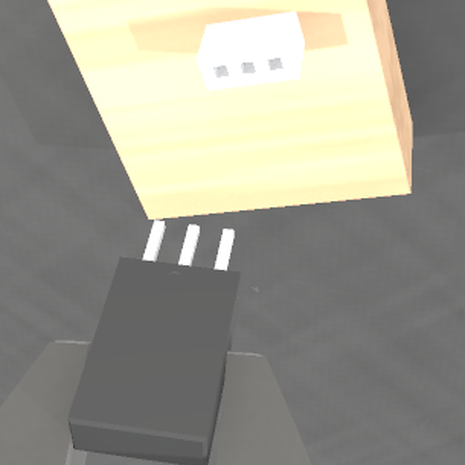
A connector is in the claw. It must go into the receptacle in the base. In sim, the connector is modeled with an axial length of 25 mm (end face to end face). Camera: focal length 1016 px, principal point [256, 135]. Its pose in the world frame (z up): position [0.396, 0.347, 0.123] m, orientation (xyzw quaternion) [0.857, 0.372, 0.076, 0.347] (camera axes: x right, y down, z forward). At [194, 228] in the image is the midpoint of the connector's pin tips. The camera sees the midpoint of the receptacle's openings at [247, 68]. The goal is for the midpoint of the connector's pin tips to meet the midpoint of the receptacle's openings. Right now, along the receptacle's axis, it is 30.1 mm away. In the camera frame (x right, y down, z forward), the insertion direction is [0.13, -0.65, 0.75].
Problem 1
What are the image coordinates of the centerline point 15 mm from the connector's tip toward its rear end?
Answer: [162, 350]

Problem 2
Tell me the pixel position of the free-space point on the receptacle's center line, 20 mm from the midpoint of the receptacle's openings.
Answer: [223, 179]

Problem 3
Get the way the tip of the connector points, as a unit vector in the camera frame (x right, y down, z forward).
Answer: [0.14, -0.65, 0.74]

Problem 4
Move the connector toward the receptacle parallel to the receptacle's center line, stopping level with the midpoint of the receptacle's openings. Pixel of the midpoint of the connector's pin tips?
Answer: [237, 51]

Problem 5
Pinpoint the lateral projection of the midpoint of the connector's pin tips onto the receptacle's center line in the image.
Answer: [208, 247]

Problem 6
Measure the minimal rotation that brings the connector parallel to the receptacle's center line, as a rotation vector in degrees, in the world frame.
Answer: [-1, 0, 0]

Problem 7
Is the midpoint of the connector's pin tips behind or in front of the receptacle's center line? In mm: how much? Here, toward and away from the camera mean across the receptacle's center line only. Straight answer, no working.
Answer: 2.3 mm in front

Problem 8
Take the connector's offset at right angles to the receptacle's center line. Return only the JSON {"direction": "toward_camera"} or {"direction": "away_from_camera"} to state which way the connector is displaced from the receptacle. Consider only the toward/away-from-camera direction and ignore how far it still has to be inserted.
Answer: {"direction": "toward_camera"}

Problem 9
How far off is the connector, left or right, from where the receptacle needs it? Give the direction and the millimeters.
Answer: 1.8 mm left

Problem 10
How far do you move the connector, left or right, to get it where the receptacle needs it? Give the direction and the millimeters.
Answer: 1.8 mm right

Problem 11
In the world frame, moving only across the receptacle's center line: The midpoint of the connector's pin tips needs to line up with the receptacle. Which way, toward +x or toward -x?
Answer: +x

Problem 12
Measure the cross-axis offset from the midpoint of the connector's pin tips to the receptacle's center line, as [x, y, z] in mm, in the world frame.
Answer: [2.8, -0.9, 0.0]

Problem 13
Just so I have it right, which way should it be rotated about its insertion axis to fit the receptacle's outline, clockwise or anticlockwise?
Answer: Anticlockwise

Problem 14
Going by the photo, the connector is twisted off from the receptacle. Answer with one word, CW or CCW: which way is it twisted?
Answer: CW

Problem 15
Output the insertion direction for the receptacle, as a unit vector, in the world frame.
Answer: [0.00, 0.00, -1.00]
